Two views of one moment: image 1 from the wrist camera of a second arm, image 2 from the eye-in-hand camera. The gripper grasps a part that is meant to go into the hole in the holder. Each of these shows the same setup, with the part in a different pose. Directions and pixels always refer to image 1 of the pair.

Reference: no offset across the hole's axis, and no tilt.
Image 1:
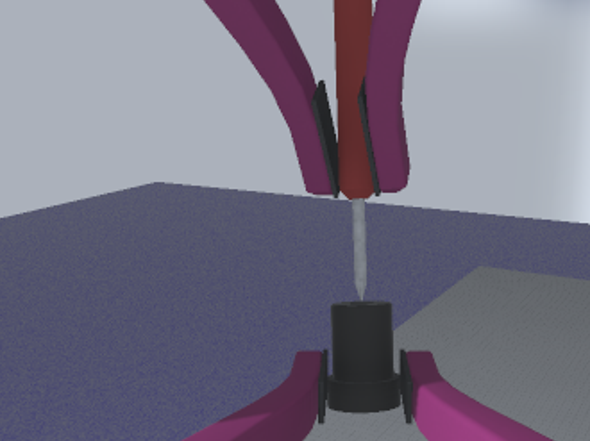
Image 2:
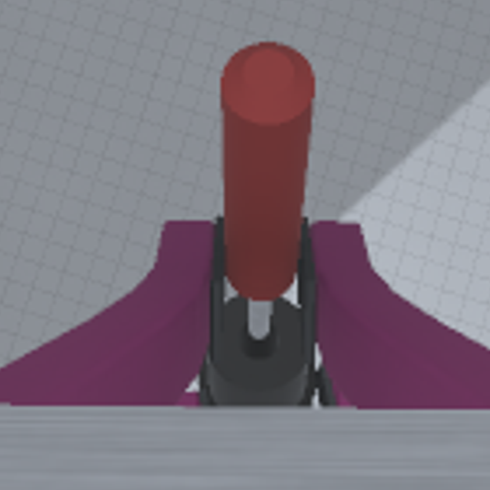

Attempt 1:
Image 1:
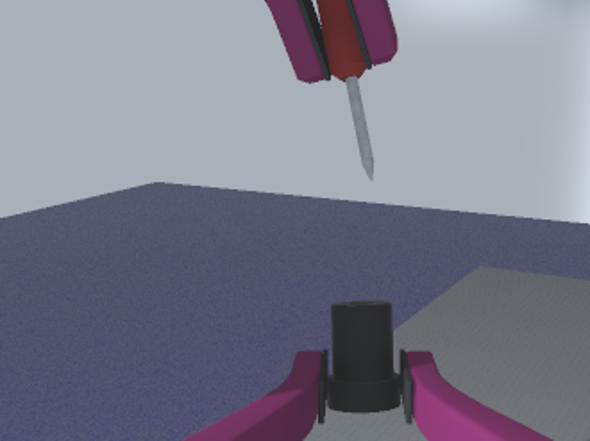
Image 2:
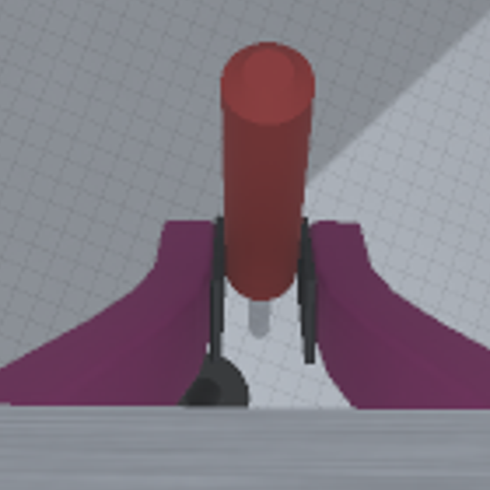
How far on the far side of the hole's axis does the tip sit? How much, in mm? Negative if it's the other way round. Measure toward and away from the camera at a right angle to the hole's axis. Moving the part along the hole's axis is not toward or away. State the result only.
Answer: -1
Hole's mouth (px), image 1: [361, 303]
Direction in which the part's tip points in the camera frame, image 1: [0.20, 0.98, 0.06]

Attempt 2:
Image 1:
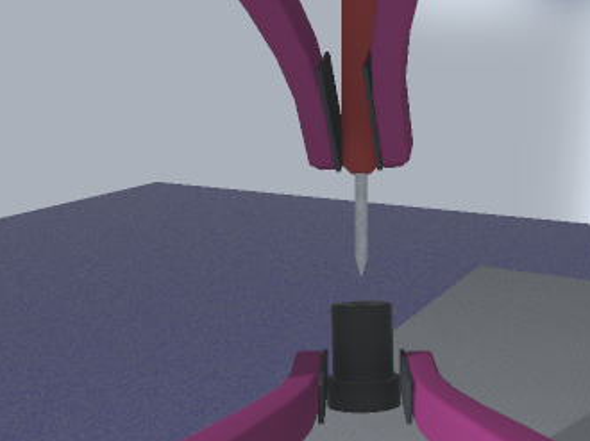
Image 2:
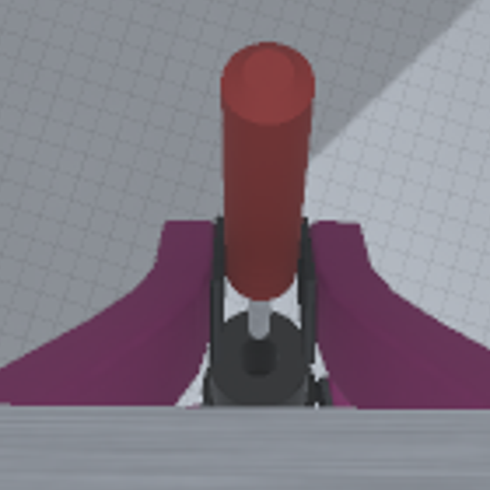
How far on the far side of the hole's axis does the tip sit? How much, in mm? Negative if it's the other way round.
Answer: 1
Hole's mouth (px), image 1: [361, 303]
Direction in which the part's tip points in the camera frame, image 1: [0.01, 1.00, 0.09]

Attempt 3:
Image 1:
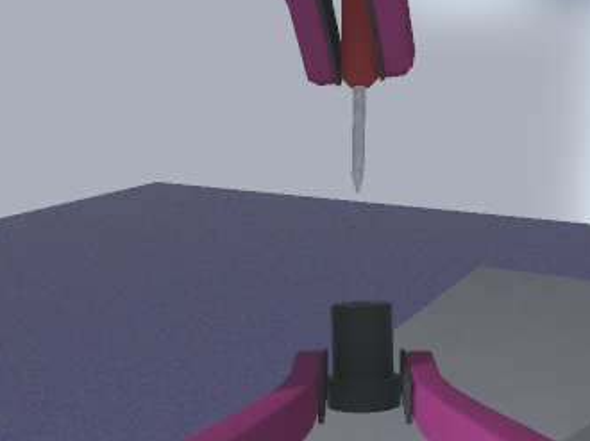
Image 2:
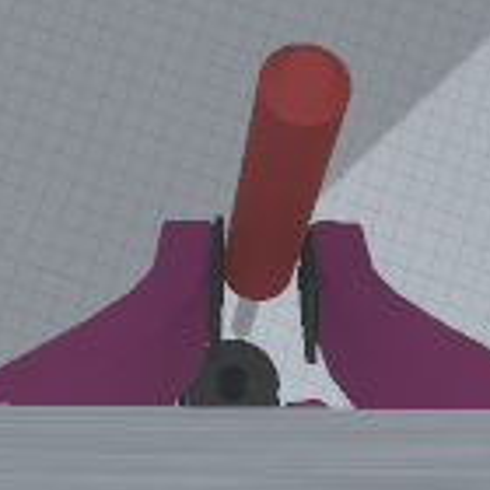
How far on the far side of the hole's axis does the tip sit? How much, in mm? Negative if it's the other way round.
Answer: -2
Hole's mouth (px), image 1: [361, 303]
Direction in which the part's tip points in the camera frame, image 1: [-0.02, 0.99, 0.13]

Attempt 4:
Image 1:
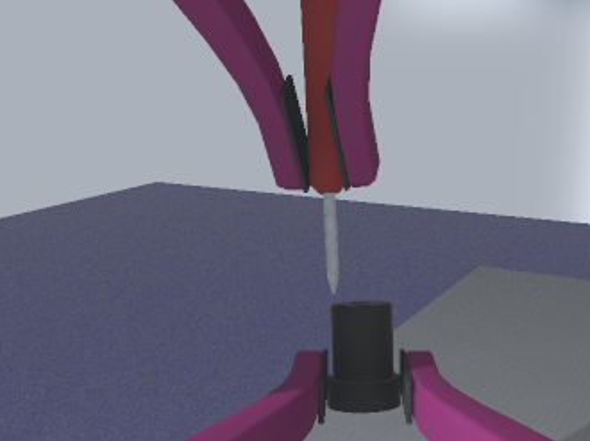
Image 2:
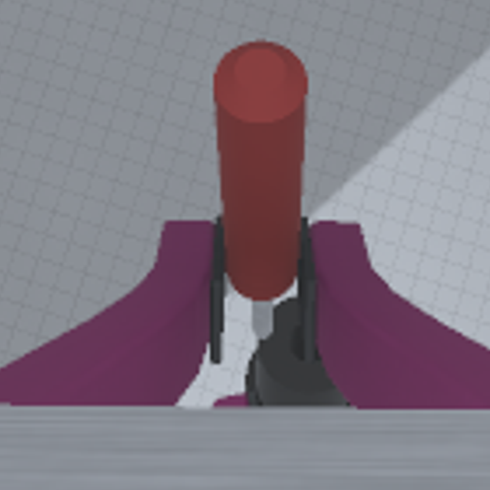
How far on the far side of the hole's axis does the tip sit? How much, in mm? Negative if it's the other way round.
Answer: 1
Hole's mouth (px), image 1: [361, 303]
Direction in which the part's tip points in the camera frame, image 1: [0.05, 0.99, 0.11]

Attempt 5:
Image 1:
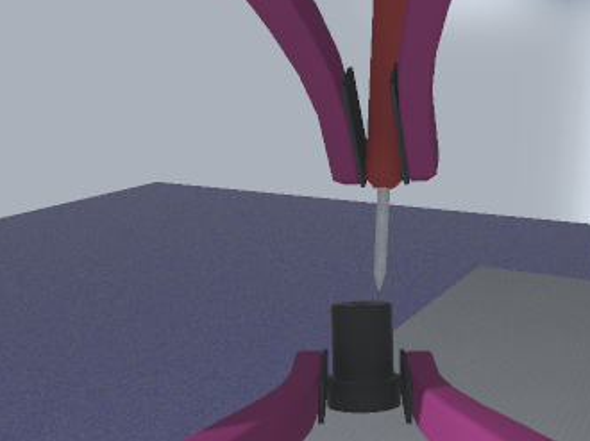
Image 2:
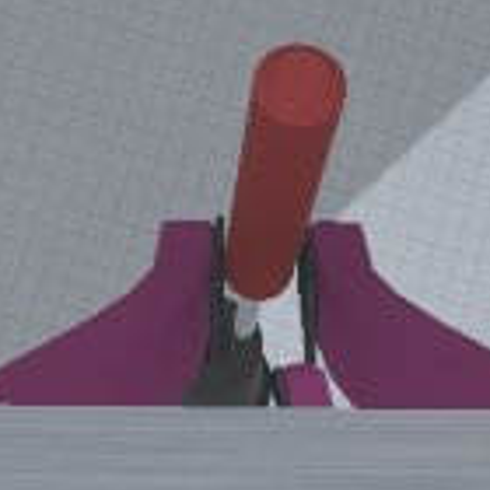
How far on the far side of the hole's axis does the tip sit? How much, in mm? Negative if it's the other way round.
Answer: -1
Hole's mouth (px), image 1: [361, 303]
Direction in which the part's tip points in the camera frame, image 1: [-0.04, 0.99, 0.13]
